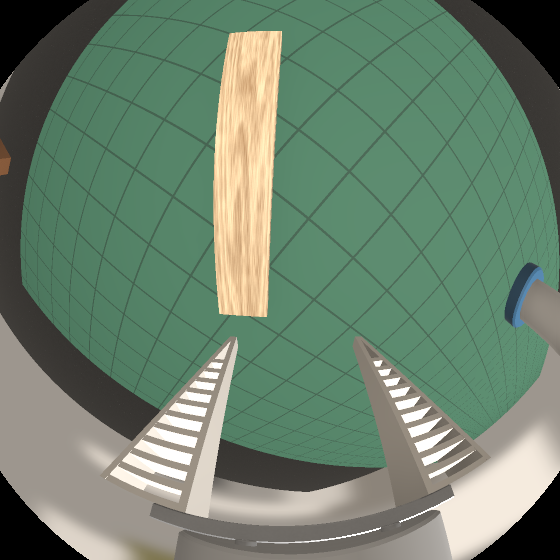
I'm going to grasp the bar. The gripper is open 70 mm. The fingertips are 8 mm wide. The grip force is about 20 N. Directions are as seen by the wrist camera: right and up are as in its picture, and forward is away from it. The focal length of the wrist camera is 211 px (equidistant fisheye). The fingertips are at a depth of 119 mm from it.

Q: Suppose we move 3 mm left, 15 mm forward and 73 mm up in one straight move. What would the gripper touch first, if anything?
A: The bar

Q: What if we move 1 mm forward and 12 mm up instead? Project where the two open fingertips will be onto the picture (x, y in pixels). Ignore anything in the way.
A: (236, 321) and (354, 321)

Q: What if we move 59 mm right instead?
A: (337, 341) and (428, 333)

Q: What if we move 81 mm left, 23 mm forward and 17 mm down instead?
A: (149, 346) and (230, 355)

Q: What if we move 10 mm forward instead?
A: (240, 337) and (348, 337)
